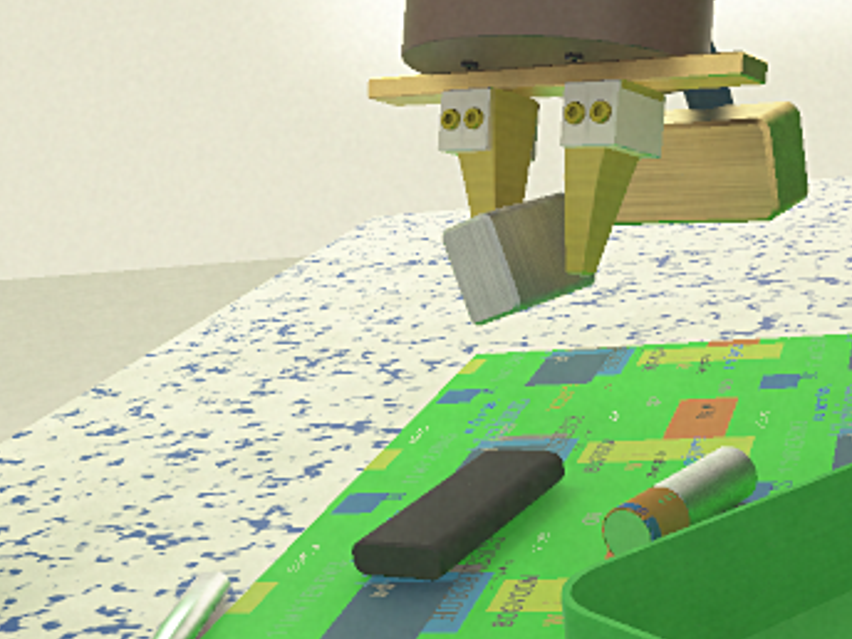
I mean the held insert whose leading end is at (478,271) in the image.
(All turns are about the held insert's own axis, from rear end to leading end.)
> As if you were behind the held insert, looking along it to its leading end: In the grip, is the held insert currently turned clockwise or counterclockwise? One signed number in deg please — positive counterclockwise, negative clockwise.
-18
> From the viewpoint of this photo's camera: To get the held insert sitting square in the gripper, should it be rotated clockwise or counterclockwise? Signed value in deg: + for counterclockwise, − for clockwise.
-18
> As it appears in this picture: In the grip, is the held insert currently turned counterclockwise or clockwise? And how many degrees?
Counterclockwise, 18°
